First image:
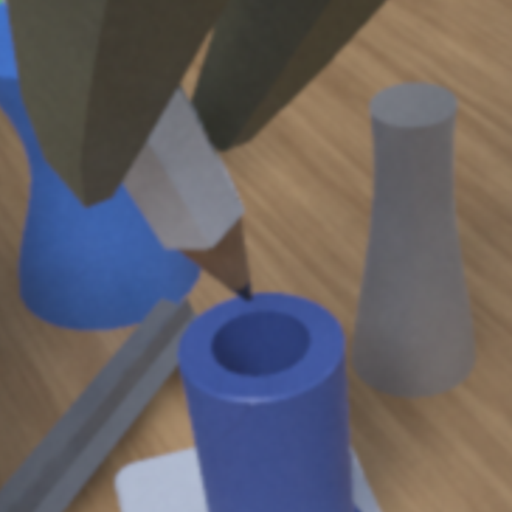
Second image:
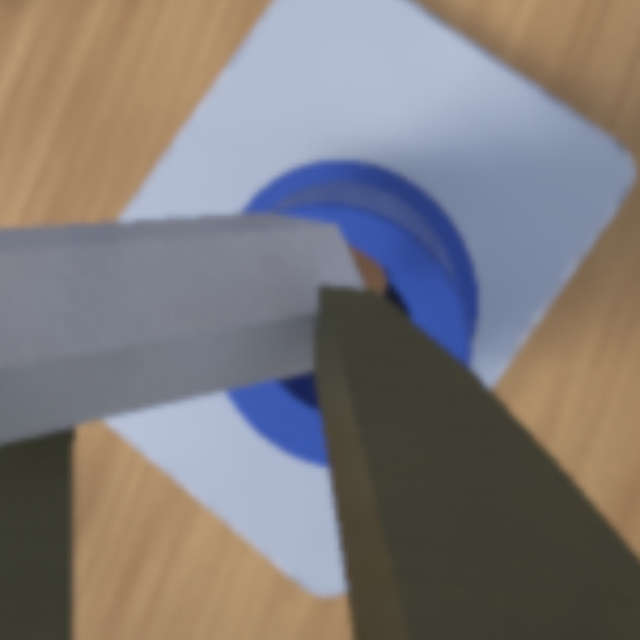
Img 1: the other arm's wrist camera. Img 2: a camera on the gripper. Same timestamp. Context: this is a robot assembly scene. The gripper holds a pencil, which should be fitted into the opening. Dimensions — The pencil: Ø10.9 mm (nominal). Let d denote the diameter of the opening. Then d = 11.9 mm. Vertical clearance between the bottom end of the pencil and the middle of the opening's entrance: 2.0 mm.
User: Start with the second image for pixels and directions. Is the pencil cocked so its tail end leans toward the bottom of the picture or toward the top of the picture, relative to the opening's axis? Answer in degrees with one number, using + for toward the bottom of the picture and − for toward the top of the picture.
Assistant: -1

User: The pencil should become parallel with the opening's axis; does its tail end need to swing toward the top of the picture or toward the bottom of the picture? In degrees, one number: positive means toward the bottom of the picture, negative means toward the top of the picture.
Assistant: 1

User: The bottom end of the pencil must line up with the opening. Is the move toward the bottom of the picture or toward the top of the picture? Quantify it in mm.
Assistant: down, 4.7 mm

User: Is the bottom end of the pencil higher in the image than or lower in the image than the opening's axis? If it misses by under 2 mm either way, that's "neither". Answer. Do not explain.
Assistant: higher

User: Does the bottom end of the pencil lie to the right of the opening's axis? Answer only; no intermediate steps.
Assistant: yes

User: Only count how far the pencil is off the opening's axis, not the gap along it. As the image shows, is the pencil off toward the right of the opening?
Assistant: Yes

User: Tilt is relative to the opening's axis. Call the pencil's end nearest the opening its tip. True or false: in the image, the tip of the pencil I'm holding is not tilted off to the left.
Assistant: True

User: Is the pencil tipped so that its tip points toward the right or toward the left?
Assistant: Its tip points toward the right.
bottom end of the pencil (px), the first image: (248, 298)
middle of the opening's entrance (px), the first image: (260, 342)
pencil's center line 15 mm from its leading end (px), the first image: (203, 221)
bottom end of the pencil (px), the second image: (384, 275)
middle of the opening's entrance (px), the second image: (336, 334)
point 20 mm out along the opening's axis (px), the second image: (327, 371)
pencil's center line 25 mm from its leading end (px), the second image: (243, 295)
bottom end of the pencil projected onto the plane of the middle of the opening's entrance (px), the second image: (384, 272)
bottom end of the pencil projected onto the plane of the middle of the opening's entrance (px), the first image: (250, 311)
